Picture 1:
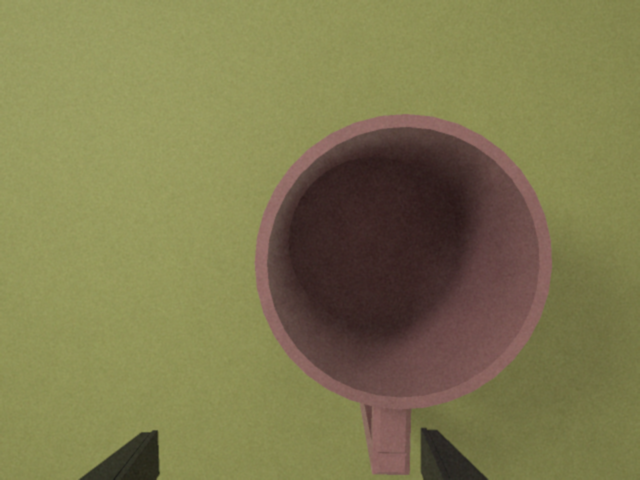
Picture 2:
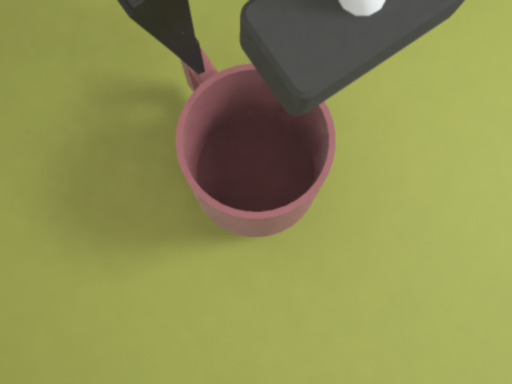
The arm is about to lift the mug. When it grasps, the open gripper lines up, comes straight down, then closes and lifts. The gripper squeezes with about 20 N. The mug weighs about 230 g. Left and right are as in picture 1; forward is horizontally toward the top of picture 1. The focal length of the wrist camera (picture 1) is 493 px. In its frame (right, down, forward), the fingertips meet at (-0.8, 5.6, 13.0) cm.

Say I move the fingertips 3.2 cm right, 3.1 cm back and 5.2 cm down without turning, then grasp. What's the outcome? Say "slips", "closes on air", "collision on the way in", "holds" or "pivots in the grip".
closes on air
